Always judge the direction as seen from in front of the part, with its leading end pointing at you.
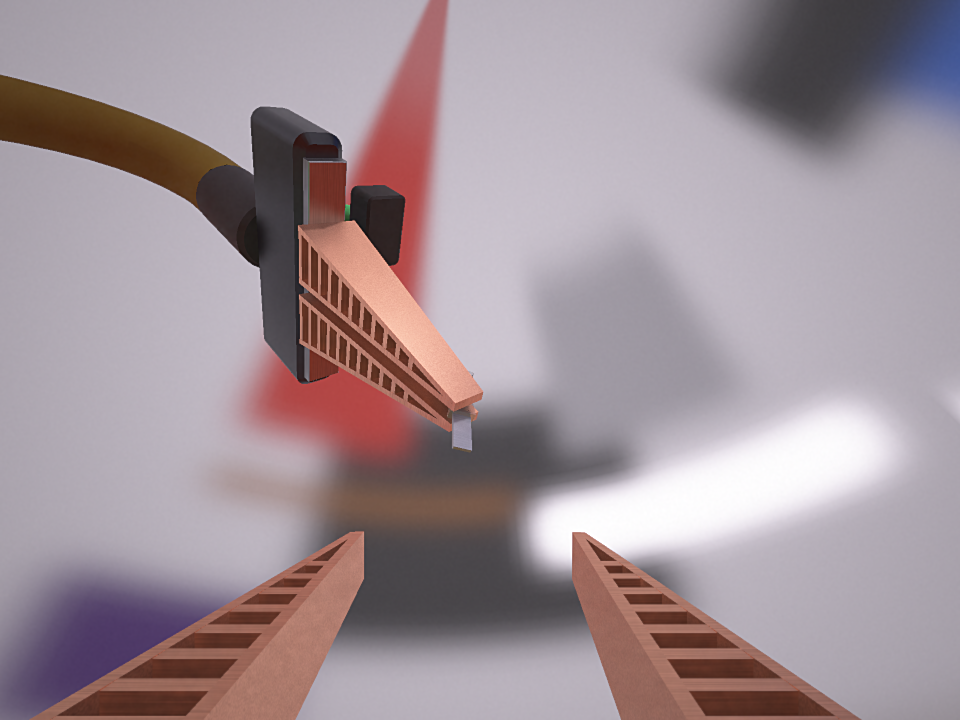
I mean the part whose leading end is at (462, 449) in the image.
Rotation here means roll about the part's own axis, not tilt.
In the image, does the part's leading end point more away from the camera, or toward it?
Toward
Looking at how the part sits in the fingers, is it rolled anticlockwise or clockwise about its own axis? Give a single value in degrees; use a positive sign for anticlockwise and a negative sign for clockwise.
-11
